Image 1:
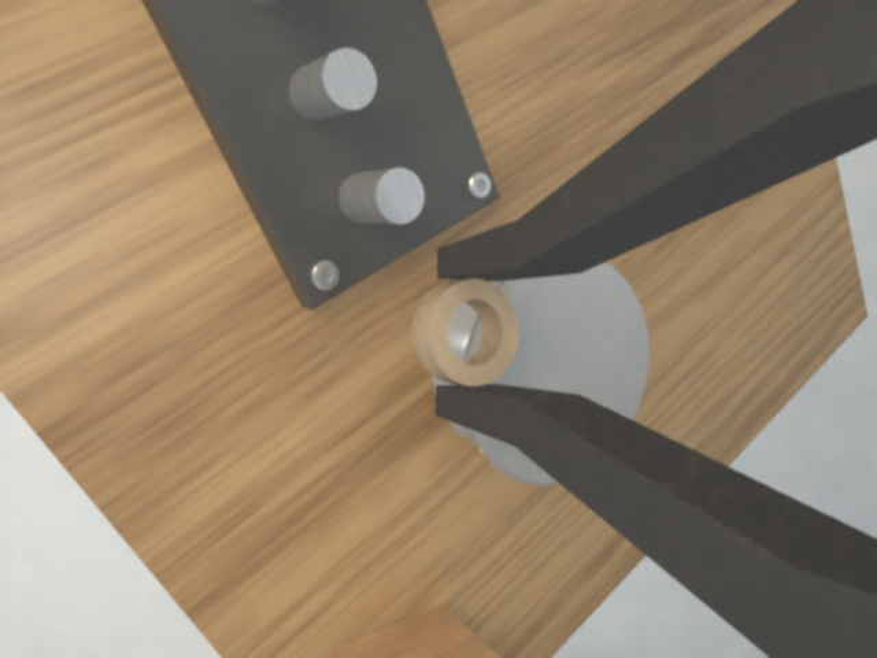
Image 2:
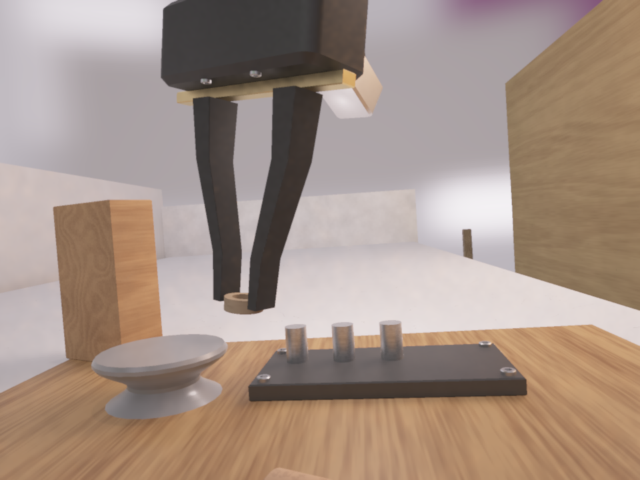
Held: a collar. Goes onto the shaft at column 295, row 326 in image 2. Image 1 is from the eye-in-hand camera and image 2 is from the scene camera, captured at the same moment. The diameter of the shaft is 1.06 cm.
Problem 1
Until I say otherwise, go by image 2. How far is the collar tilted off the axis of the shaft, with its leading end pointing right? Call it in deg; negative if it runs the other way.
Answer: -7
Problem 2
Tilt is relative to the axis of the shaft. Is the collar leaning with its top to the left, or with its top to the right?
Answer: Top to the right
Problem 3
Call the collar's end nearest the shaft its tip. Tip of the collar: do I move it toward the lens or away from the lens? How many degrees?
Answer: Toward the lens, 4°
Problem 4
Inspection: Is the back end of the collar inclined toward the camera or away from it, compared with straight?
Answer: The back end is inclined 4° toward the camera.
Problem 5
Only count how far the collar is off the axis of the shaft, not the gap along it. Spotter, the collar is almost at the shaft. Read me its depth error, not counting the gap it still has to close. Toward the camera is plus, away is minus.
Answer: -11 mm
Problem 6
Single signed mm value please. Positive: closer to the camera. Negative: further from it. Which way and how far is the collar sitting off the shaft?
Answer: -11
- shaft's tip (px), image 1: (400, 196)
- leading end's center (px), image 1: (456, 332)
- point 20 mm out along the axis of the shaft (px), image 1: (458, 192)
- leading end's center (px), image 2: (243, 309)
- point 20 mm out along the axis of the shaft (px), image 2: (292, 285)
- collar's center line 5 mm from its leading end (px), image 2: (244, 300)
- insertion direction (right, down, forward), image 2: [0.07, 1.00, 0.04]
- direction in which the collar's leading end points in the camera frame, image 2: [-0.06, 0.99, 0.09]
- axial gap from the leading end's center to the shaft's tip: 8 mm
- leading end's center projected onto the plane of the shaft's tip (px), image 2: (244, 326)
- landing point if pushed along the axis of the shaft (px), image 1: (433, 326)
